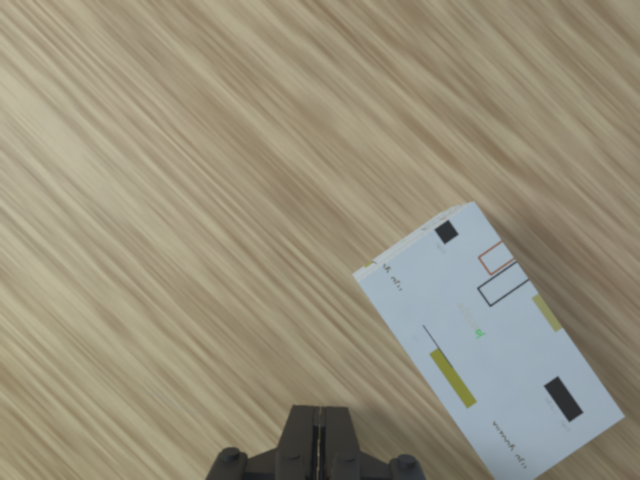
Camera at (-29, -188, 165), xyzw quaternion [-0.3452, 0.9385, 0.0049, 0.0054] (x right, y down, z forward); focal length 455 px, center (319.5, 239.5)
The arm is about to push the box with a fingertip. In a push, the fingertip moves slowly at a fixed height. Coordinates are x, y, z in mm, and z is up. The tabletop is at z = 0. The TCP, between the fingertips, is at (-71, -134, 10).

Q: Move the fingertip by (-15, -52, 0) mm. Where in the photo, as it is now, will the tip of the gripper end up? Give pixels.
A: (453, 349)

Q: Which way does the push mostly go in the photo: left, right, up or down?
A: right

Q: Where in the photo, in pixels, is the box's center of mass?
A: (474, 338)

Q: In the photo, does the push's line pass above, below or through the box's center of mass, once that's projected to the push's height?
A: Through it

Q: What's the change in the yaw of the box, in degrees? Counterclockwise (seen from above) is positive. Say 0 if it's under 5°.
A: 0

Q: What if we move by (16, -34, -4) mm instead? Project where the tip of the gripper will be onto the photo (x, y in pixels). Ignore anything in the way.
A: (347, 329)
